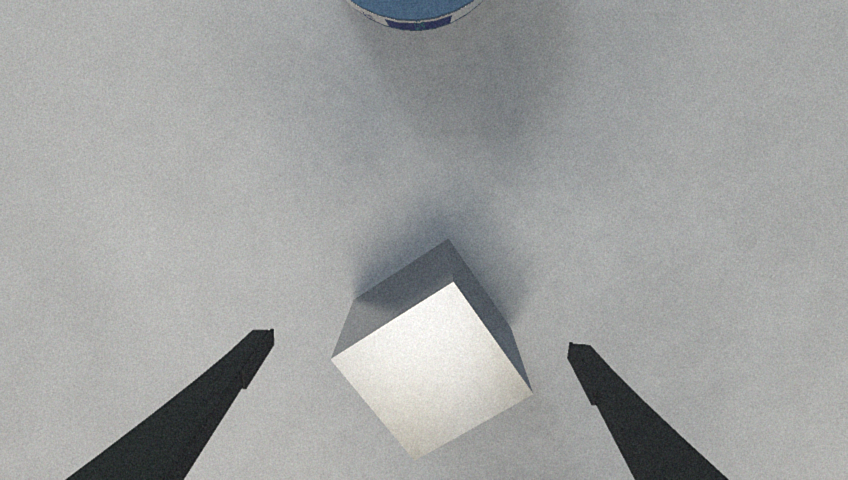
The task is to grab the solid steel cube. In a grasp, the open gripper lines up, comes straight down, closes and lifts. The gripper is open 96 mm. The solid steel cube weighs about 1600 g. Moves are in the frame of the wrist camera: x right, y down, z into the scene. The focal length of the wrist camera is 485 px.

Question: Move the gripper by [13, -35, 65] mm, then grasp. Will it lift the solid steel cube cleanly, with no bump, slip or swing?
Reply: No.

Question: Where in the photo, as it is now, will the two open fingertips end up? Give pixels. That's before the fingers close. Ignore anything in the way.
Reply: [346, 232] and [555, 242]

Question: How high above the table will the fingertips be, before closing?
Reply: 18 mm

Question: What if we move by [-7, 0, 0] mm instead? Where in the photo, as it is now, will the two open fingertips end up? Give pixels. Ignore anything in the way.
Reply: [252, 336] and [545, 349]

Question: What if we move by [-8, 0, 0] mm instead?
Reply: [249, 336] and [543, 349]

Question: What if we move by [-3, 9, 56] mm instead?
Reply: [306, 331] and [523, 341]

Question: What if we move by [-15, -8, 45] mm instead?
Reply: [271, 296] and [499, 306]
